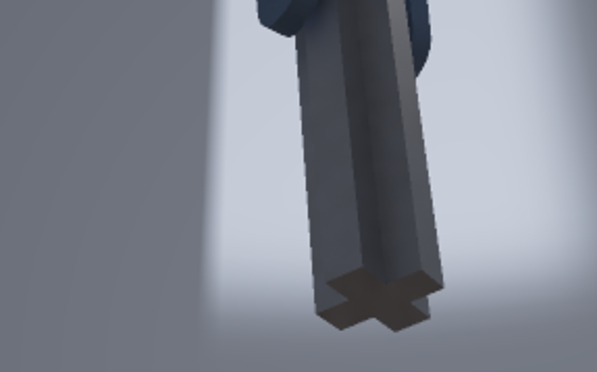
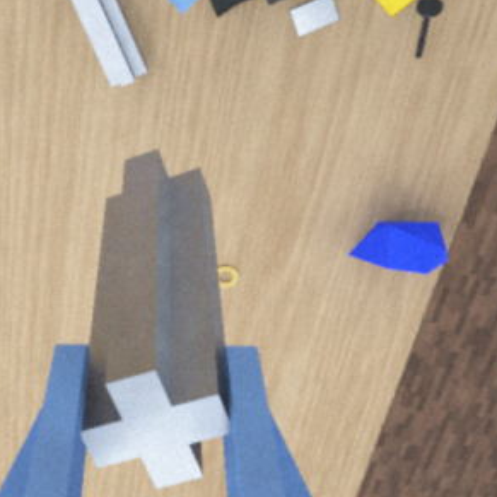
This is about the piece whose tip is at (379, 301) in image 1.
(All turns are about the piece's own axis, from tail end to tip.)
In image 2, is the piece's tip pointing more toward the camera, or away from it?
away

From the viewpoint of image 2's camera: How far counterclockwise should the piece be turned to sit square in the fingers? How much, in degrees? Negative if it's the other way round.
-20.3
